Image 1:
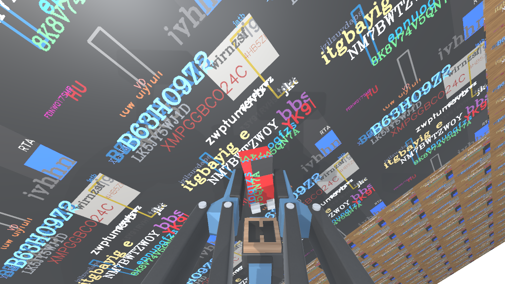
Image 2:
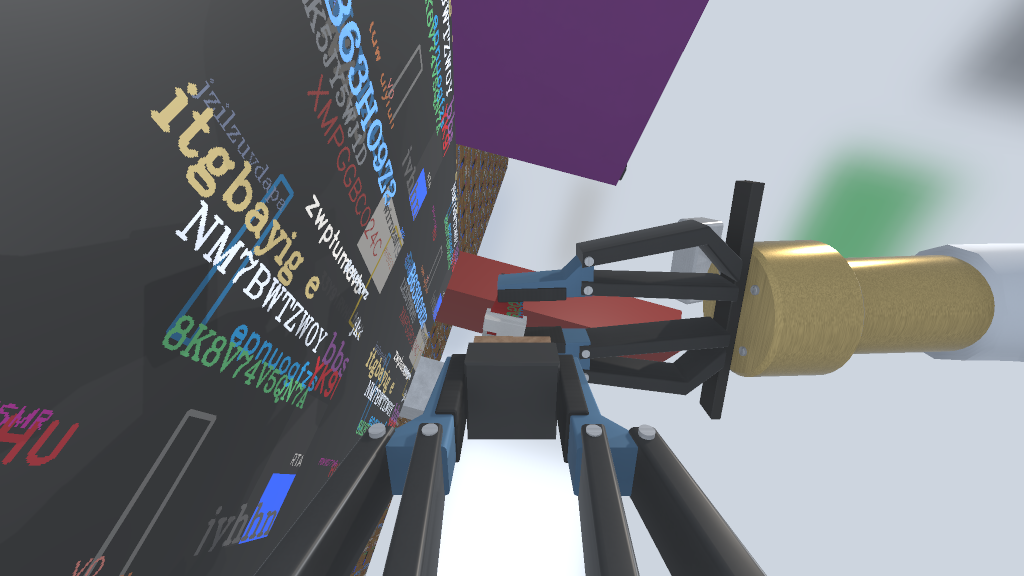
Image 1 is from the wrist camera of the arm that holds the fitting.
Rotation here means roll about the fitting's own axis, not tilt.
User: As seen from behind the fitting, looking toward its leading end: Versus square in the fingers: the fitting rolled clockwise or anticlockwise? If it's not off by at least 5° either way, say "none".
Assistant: anticlockwise

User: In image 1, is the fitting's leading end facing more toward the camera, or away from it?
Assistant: away
